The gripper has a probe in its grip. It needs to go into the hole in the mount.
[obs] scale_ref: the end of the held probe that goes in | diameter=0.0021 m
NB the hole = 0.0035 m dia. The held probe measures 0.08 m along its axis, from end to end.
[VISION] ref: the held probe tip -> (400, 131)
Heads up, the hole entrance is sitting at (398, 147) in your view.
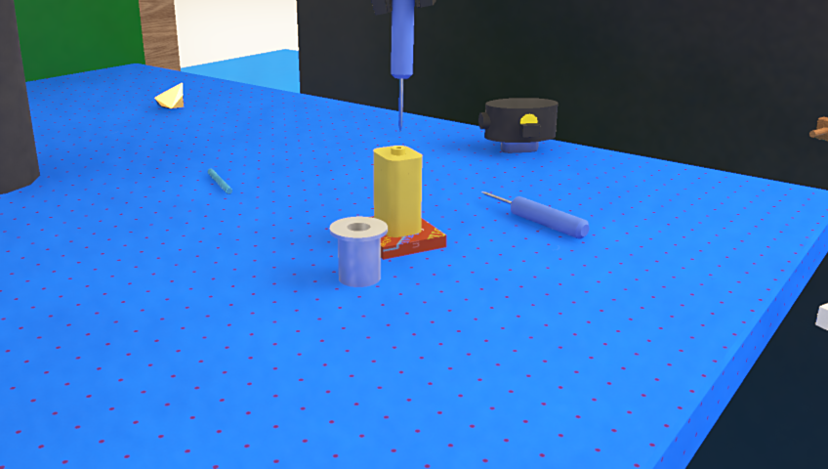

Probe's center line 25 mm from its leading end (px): (401, 82)
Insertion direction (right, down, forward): [-0.01, 0.93, 0.38]
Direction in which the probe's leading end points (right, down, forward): [-0.03, 0.96, 0.28]
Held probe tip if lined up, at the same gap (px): (398, 133)
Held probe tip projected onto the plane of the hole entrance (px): (400, 145)
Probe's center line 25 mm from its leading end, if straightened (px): (400, 83)
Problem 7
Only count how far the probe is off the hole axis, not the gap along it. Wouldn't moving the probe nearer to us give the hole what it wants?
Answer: Yes
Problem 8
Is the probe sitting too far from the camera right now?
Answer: Yes
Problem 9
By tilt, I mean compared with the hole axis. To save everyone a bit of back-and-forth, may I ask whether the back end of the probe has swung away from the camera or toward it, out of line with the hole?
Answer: Away
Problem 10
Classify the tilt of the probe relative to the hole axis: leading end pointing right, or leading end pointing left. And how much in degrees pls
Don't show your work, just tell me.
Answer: 1.0° left
